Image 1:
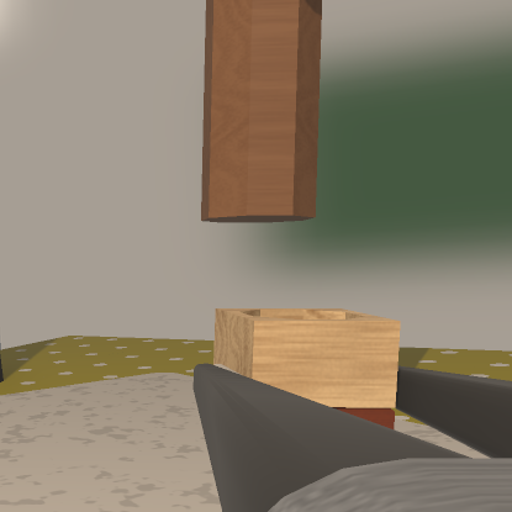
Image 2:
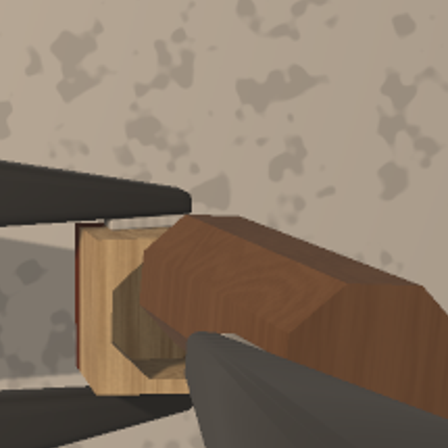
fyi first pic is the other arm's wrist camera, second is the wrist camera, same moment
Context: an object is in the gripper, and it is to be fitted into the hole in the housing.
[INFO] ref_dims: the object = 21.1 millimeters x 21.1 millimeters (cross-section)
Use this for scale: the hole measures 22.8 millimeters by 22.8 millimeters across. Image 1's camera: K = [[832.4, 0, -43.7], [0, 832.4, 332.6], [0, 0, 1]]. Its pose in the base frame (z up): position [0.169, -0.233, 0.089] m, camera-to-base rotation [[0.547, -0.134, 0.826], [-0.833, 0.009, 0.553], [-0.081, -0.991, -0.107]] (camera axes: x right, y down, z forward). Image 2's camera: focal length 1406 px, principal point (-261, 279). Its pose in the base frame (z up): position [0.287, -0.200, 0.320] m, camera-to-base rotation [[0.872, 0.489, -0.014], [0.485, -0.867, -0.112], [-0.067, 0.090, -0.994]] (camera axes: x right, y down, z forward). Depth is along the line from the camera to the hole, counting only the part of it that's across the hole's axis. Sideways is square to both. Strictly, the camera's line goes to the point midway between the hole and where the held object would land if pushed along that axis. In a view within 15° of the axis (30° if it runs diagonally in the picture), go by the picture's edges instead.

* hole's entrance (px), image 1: (300, 314)
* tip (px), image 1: (256, 219)
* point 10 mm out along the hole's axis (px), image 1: (302, 266)
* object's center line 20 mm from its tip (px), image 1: (259, 122)
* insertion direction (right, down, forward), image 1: [0.00, 0.99, 0.12]
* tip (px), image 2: (206, 279)
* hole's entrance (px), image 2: (177, 316)
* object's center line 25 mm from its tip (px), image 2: (260, 309)
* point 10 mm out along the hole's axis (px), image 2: (191, 327)
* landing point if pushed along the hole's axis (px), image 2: (177, 260)
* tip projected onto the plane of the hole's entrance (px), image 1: (252, 314)

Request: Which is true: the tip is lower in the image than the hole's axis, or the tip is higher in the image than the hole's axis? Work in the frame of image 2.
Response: higher

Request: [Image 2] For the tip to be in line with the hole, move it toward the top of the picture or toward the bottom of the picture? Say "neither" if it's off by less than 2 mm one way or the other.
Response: down

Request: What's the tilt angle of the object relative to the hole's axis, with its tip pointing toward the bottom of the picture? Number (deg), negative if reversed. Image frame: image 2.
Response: 0

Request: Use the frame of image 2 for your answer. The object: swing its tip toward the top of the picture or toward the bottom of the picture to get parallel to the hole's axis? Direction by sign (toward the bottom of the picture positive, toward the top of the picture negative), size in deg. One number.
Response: 0

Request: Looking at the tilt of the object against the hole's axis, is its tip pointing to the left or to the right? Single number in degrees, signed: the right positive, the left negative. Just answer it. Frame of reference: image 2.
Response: -3

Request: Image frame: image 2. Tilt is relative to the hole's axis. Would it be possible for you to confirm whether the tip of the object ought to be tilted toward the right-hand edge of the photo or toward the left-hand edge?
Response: It ought to be tilted toward the right-hand edge.

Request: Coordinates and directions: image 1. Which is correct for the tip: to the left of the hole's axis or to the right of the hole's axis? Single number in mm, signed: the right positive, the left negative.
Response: -9.5

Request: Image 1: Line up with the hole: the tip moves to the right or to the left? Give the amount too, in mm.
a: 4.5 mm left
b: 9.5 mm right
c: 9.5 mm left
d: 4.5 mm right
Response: b
